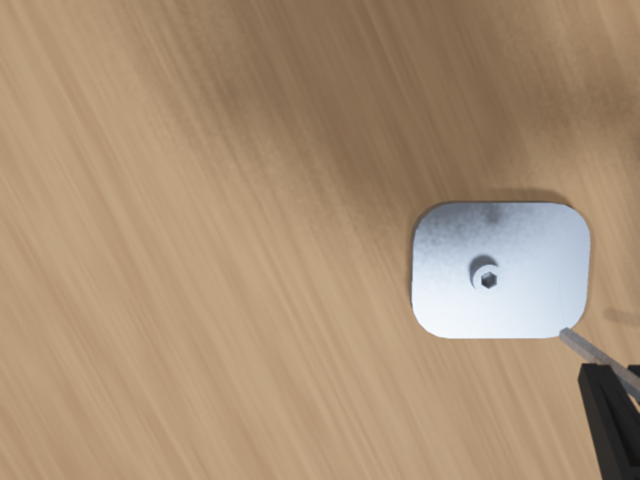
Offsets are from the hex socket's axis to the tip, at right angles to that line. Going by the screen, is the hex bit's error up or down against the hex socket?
The error is down on the screen.

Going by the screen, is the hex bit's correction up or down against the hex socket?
The correction is up on the screen.

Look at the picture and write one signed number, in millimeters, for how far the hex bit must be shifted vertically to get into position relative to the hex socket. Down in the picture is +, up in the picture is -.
-4.3 mm

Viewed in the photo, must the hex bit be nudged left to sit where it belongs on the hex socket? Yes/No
Yes

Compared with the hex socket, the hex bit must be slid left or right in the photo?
Left
